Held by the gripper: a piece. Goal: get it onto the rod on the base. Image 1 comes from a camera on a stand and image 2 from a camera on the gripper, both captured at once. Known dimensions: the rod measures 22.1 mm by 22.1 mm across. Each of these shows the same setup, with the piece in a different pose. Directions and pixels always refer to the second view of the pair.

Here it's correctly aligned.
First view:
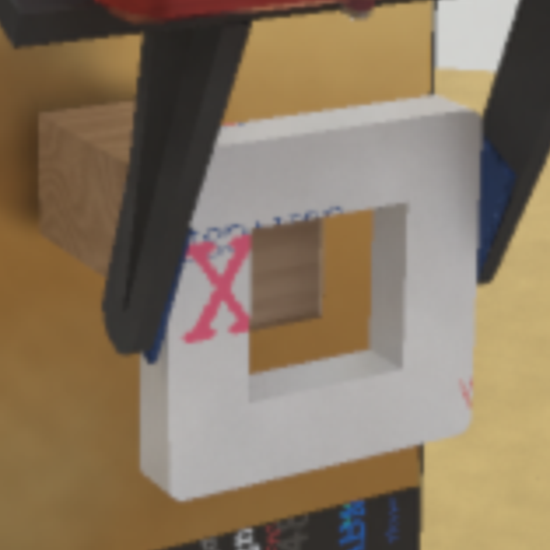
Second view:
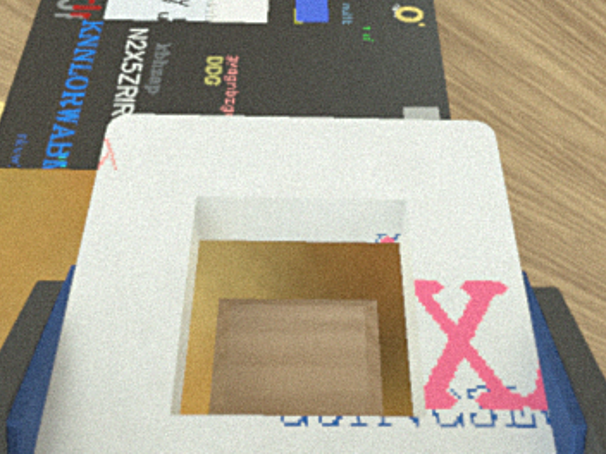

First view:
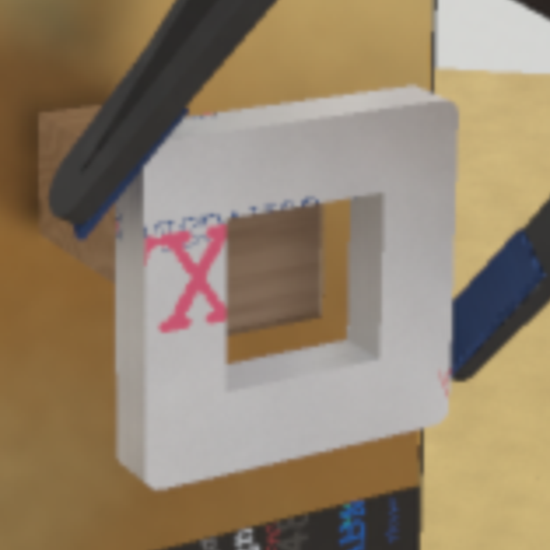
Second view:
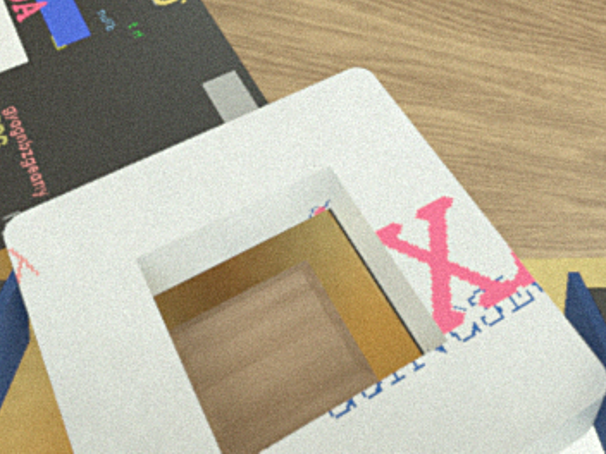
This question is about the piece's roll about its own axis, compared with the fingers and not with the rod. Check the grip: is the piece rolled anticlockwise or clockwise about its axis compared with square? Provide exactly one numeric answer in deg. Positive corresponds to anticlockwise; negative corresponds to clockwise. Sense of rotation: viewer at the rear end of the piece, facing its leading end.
+29

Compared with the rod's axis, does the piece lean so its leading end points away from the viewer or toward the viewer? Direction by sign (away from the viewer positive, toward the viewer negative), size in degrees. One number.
0

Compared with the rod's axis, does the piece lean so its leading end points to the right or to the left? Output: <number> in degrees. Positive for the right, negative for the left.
0
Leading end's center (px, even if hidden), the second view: (289, 338)

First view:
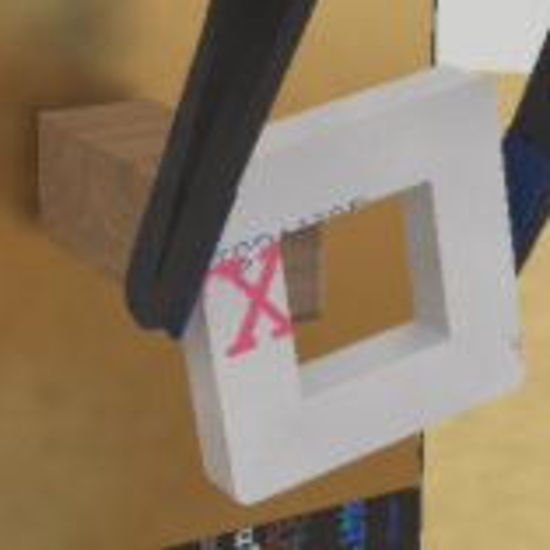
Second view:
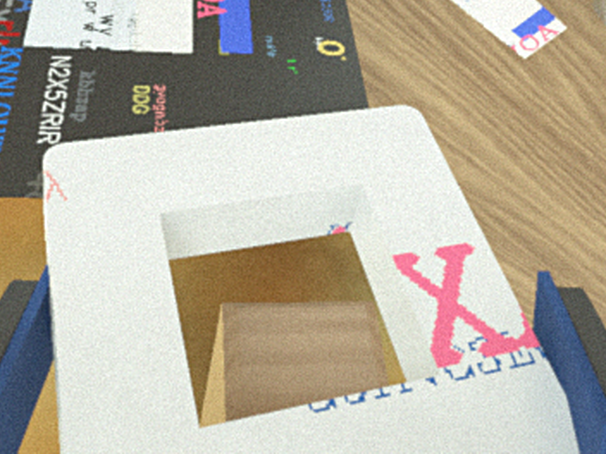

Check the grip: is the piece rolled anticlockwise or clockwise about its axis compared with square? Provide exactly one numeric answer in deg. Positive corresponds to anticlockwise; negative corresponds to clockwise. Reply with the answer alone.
+16

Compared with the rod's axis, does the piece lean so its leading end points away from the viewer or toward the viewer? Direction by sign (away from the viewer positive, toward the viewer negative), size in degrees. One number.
0

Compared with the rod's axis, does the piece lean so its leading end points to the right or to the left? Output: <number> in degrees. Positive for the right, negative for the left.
+1
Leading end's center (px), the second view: (281, 337)

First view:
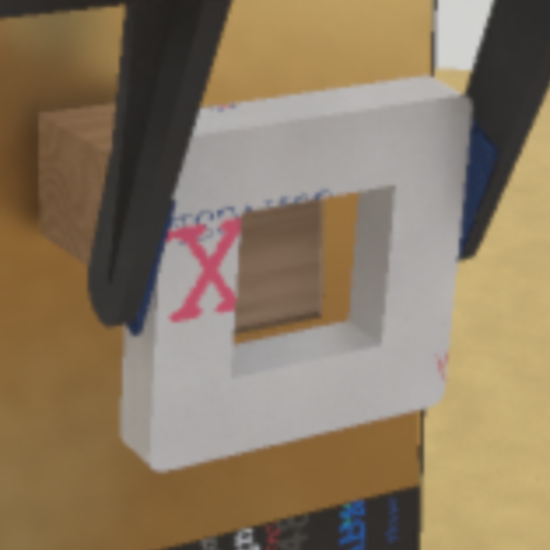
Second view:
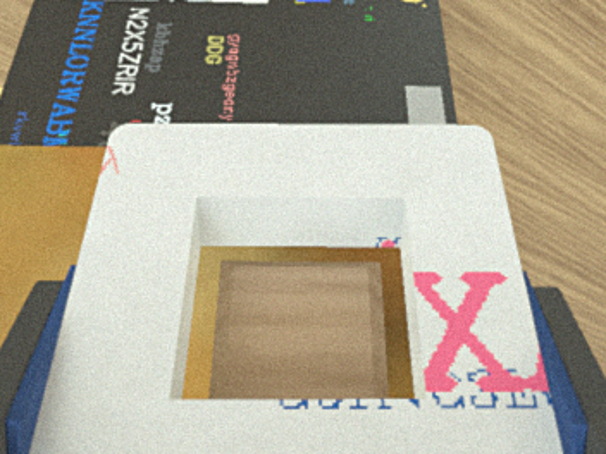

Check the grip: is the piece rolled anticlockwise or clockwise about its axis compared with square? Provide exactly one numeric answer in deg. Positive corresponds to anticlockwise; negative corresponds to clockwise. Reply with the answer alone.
0

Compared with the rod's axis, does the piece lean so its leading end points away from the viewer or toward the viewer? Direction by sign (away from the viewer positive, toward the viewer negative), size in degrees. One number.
-6

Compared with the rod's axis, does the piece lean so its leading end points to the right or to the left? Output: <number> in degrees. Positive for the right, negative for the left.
+1
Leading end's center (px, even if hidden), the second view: (299, 337)

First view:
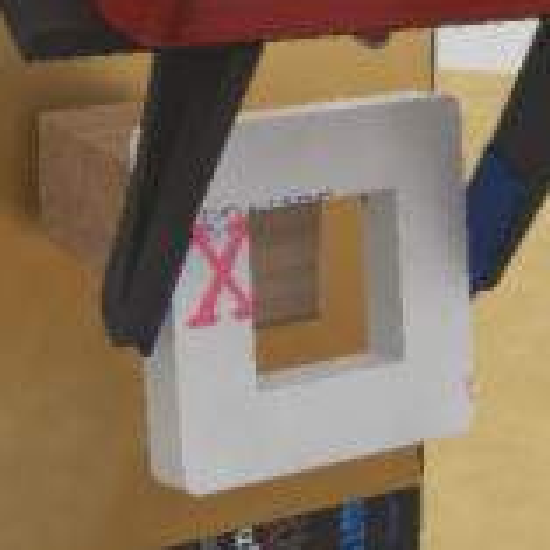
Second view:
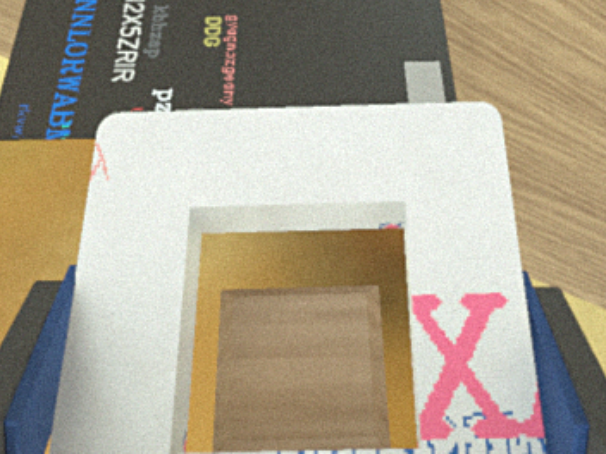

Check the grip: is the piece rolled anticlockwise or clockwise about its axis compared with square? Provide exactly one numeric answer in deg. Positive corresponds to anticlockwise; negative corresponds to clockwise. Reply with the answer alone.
+1

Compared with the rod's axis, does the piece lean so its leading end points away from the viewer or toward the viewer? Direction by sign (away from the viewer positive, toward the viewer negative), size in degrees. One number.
+10

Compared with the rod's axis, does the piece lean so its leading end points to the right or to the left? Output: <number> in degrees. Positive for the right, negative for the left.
+4
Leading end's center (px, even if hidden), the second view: (301, 338)
